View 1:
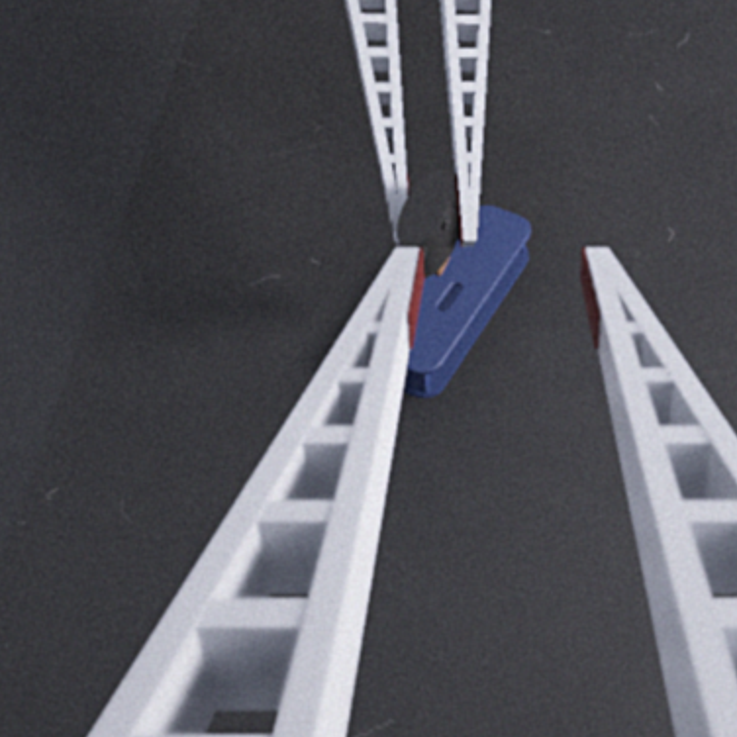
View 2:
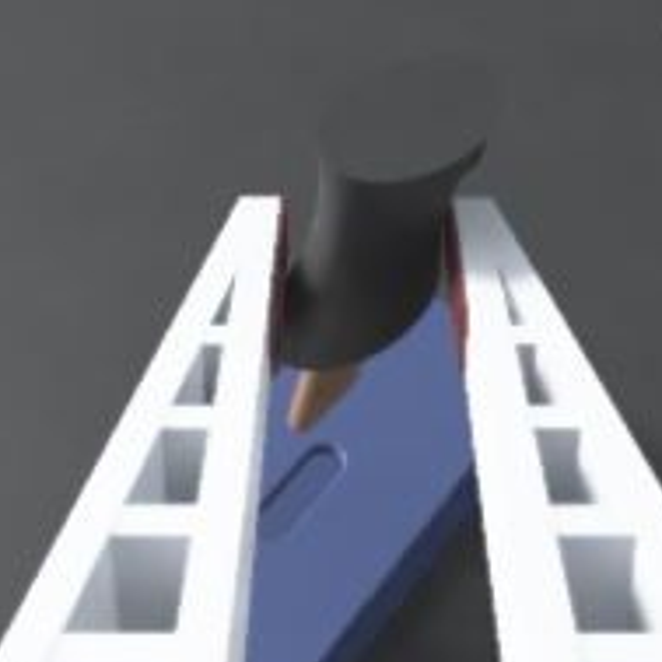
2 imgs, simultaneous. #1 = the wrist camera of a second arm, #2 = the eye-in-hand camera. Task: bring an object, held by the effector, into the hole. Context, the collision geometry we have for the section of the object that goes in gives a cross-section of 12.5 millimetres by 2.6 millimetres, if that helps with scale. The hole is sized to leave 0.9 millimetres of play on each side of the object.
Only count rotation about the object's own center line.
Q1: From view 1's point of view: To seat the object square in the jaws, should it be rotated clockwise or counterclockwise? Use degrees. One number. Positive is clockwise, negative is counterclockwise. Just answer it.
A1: -29
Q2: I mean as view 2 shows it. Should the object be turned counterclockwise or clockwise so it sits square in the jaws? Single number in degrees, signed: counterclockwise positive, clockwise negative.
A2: 29
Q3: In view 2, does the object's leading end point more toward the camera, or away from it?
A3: Away
